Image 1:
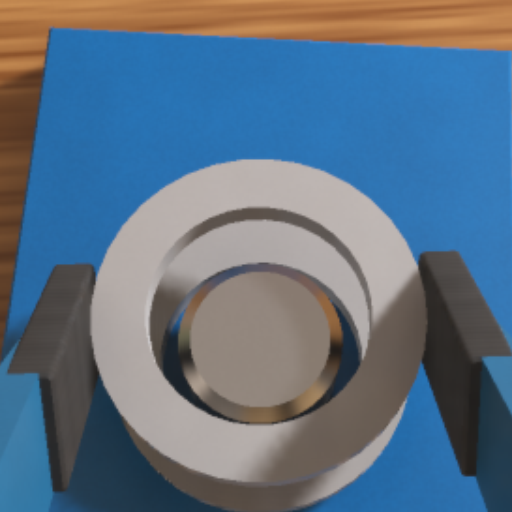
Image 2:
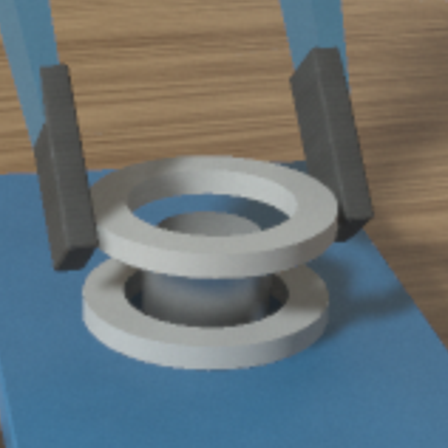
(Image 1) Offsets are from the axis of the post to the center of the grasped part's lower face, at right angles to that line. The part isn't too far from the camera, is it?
Yes, it is.
